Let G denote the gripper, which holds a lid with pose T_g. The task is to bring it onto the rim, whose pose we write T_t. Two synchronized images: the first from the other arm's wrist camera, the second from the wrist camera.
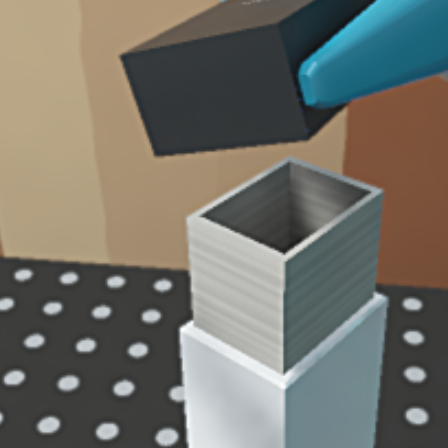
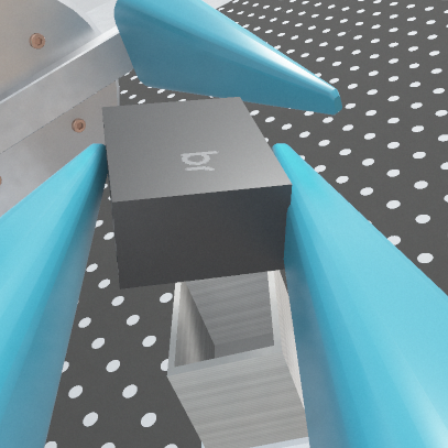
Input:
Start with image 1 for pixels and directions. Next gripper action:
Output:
Tilt the lid's back end 15.9° right and 9.3° closer to the camera, pivoting on its bottom. Roll it 12.1° clockwise, as seen from its back end. Shift the lid 1.2 mm right and 2.6 mm farther from the camera. Then guide it straight on.
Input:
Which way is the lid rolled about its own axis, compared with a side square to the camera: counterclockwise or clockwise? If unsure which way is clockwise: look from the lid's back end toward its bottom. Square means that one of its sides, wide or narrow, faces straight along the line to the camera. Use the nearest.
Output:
clockwise
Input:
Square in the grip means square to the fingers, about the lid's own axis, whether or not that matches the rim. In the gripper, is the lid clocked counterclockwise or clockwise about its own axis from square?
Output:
counterclockwise
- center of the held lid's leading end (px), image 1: (280, 107)
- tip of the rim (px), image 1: (287, 203)
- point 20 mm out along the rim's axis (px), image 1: (288, 94)
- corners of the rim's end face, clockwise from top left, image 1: (186, 217), (289, 155), (383, 190), (284, 262)
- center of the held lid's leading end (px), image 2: (187, 221)
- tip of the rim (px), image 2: (223, 305)
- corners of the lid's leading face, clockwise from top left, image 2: (108, 181), (238, 169), (285, 270), (119, 290)
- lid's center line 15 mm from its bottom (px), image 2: (186, 146)
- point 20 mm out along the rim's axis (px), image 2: (188, 224)
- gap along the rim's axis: 18.9 mm
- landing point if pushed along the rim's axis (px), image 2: (219, 296)
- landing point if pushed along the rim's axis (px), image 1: (280, 211)
